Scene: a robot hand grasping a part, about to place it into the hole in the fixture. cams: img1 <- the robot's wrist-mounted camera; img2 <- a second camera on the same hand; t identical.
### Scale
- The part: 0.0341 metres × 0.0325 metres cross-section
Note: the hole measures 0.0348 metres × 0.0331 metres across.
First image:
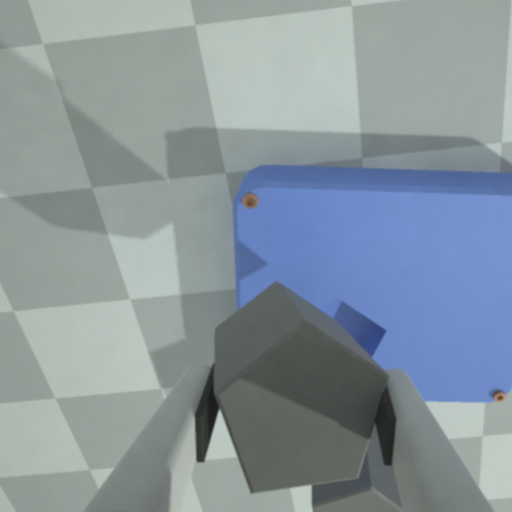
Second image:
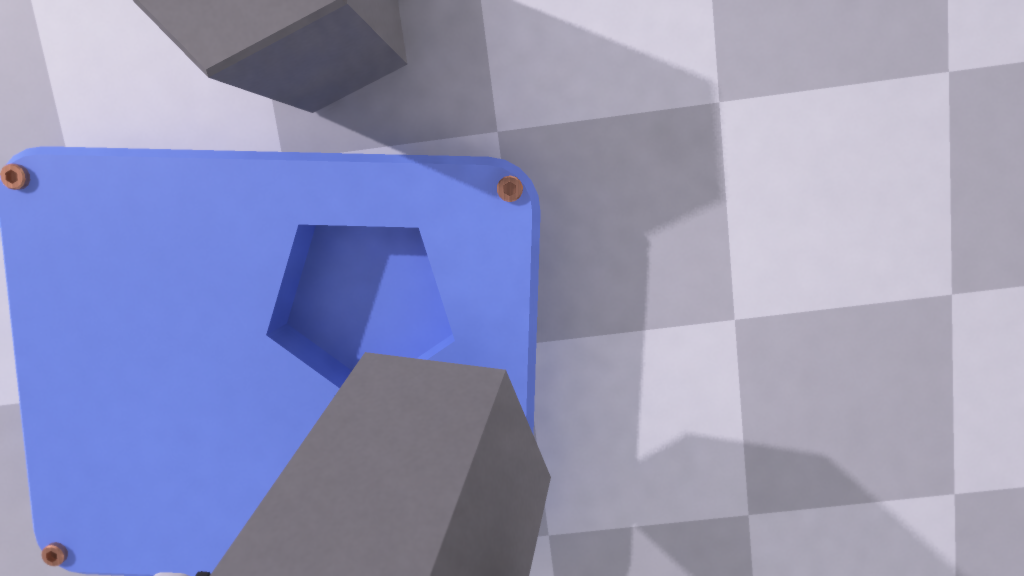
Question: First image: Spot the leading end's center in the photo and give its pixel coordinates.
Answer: (276, 342)
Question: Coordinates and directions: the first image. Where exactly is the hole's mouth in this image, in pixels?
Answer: (333, 342)
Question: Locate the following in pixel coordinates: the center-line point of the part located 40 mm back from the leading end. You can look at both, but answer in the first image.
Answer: (303, 408)
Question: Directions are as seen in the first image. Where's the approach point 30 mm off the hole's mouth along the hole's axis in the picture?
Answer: (339, 416)
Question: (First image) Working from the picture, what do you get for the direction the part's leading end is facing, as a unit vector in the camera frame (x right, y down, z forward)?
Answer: [-0.21, -0.04, 0.98]
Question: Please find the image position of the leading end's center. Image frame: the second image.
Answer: (443, 431)
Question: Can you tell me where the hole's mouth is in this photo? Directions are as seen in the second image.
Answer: (359, 307)
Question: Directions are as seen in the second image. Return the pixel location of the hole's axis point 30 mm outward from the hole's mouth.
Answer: (300, 350)
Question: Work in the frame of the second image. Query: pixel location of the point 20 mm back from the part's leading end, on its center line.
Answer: (395, 540)
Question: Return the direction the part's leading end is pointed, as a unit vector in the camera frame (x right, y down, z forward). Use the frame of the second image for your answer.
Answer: [0.22, -0.52, 0.83]
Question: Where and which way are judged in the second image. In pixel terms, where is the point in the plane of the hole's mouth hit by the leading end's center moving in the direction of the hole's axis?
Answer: (457, 392)
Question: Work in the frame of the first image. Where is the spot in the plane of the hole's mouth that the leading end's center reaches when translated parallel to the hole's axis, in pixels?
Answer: (280, 303)
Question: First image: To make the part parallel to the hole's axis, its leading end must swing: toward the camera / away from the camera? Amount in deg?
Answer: toward, 22°
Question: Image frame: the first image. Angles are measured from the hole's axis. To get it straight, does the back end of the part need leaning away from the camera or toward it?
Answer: Away from the camera
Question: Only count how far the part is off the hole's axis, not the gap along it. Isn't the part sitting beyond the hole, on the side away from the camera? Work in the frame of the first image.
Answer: No
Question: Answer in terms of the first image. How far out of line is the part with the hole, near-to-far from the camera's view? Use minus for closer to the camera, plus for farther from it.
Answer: -16.0 mm
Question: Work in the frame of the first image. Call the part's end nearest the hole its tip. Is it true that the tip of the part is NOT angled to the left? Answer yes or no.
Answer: no
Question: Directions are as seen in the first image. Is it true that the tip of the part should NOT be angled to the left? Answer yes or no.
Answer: yes
